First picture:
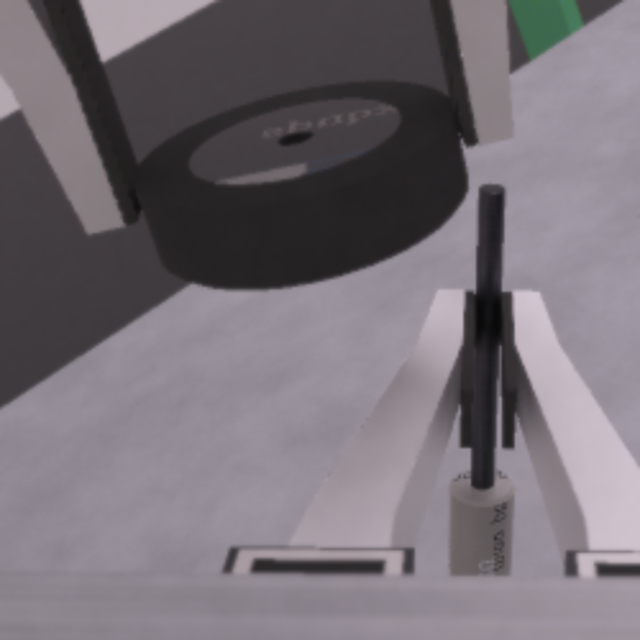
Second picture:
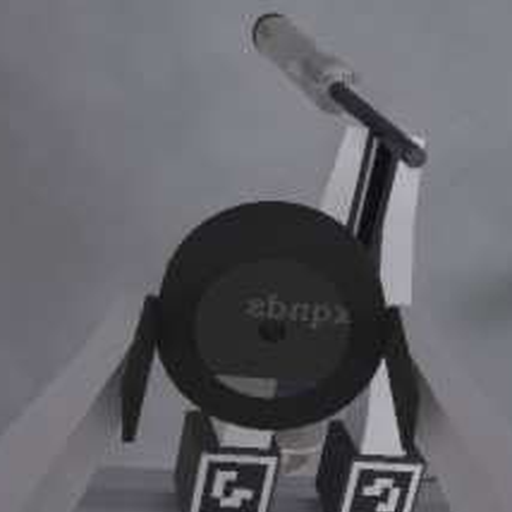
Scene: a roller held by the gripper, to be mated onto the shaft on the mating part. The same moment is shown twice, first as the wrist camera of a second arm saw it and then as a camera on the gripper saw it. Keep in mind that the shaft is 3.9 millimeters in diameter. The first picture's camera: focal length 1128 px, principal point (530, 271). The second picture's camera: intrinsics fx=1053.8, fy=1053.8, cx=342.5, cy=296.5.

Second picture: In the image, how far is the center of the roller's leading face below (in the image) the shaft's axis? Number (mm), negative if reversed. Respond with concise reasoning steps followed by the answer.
Leading end at (272, 304), shaft at (416, 158)
Gap along the axis ≈ 5.7 mm
Pushed straight on, it lands at (265, 290)
Its miss has a component of 117.6 px toward the bottom of the picture
Scale that way ≈ 5.58 px/mm
Offset = 117.6 / 5.58 = 21.1 mm
Answer: +21.1
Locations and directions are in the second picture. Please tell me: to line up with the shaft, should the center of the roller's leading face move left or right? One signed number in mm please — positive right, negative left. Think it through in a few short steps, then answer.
Leading end at (272, 304), shaft at (416, 158)
Gap along the axis ≈ 5.7 mm
Pushed straight on, it lands at (265, 290)
Its miss has a component of 151.3 px left
Scale that way ≈ 5.76 px/mm
Offset = 151.3 / 5.76 = 26.3 mm
Answer: +26.3
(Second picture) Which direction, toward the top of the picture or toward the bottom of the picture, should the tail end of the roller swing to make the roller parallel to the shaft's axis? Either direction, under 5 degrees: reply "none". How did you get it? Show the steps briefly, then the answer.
Leading end at (272, 304)
10 mm back along its center line: (272, 331)
If it were straight, that would be at (285, 329)
The difference has a component of 0.3 px toward the bottom of the picture
At about 5.75 px/mm, that's 0.3 / 5.75 = 0.1 mm
Its tail end leans asin(0.1 / 10) = 1° that way, so its leading end points toward the top of the picture
Answer: none
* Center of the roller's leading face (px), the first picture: (317, 215)
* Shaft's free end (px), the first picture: (492, 187)
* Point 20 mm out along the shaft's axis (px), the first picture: (496, 48)
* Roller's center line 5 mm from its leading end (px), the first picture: (306, 177)
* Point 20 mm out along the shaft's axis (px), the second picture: (459, 195)
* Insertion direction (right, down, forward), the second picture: [-0.26, -0.40, 0.88]
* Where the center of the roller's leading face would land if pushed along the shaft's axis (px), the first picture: (318, 260)
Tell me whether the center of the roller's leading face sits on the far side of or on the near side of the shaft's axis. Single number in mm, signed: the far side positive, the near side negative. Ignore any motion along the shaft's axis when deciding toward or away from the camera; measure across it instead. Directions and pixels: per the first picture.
-25.2
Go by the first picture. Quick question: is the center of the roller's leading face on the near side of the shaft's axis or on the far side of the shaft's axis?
Near side
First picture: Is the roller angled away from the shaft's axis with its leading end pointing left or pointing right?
Right
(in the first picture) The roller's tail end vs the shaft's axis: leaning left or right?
Left
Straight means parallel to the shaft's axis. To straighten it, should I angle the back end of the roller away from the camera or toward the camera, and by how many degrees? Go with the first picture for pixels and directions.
Away from the camera, 2 degrees
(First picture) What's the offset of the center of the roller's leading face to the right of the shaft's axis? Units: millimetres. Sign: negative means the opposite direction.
-22.3
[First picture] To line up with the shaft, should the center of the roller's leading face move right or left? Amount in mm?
22.3 mm right
